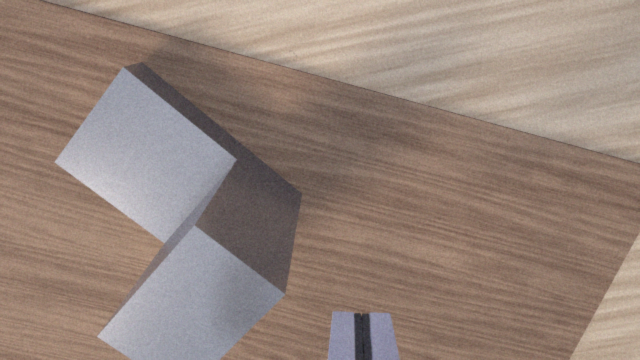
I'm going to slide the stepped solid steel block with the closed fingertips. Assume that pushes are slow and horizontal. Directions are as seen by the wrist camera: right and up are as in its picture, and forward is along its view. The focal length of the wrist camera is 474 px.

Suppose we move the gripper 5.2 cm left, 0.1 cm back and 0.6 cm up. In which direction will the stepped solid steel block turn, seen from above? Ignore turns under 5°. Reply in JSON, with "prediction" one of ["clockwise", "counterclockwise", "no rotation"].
{"prediction": "clockwise"}

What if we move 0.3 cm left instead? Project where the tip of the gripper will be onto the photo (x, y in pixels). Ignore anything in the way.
(348, 324)

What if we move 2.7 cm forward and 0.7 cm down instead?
(352, 319)
